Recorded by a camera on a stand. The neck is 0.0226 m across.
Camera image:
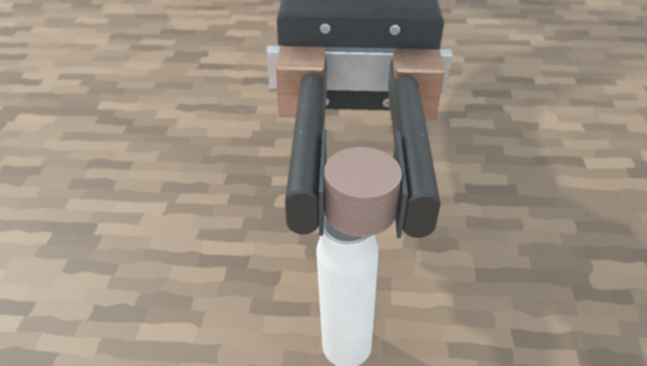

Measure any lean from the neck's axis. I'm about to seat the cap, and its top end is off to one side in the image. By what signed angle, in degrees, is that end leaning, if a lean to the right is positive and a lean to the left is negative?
2°
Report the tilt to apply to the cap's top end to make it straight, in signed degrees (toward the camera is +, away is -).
+3°
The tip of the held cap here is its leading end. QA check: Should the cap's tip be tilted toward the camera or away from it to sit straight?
The tip should be tilted 3° away from the camera.
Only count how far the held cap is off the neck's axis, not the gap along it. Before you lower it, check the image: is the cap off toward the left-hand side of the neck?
No
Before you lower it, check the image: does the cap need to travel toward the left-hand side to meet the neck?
Yes
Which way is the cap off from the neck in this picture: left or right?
right
